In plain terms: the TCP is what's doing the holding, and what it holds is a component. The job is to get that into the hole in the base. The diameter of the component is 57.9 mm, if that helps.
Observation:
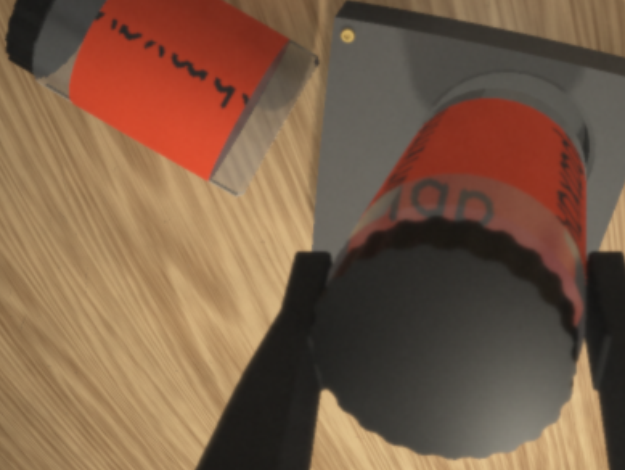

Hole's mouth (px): (506, 152)
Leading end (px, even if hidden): (497, 171)
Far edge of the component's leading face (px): (496, 243)
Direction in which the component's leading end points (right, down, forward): [0.17, -0.47, 0.87]
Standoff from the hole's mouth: 24 mm
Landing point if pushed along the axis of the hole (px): (498, 136)
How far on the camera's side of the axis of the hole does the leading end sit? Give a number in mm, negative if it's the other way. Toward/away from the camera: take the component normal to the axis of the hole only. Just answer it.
7
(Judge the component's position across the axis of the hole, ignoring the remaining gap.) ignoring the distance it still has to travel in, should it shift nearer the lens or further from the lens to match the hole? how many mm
further from the lens, 7 mm
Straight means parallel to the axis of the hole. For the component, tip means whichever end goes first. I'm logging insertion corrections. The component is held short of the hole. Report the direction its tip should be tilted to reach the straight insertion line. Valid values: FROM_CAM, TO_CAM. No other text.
TO_CAM
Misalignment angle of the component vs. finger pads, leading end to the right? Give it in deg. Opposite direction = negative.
10
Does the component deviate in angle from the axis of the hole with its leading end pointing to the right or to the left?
Right
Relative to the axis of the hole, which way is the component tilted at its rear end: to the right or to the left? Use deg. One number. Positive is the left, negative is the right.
6
